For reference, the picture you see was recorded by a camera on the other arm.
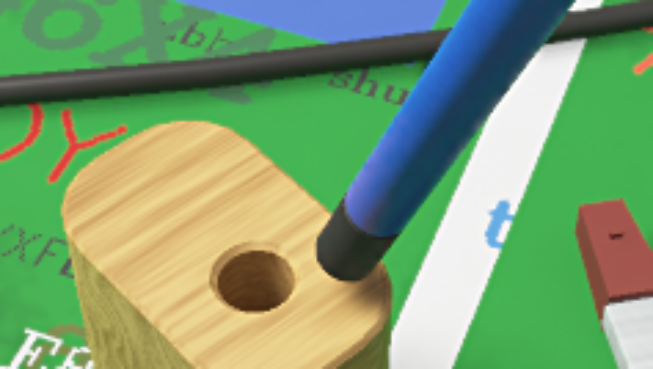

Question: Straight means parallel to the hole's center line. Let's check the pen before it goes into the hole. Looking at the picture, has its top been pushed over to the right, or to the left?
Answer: Right
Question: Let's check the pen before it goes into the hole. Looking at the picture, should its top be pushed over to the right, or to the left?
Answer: Left
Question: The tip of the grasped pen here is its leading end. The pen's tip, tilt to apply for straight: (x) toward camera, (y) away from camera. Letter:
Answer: x
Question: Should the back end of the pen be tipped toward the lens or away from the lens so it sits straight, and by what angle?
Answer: Away from the lens, 15°
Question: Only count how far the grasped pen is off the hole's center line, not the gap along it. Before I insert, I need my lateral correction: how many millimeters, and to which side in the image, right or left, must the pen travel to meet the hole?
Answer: 10.8 mm, left
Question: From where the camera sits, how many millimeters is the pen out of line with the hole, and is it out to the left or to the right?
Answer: 10.8 mm, to the right
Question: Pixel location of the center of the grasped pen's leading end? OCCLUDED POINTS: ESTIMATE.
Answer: (344, 255)
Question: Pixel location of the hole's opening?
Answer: (256, 276)
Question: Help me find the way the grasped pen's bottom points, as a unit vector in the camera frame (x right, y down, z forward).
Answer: [-0.32, 0.46, 0.83]
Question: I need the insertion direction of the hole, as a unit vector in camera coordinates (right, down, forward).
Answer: [-0.04, 0.68, 0.73]
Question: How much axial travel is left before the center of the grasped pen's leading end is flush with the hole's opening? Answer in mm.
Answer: 4.5 mm
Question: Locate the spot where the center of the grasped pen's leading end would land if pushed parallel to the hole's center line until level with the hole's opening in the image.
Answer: (344, 277)
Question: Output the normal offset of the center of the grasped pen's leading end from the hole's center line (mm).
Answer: 10.8 mm
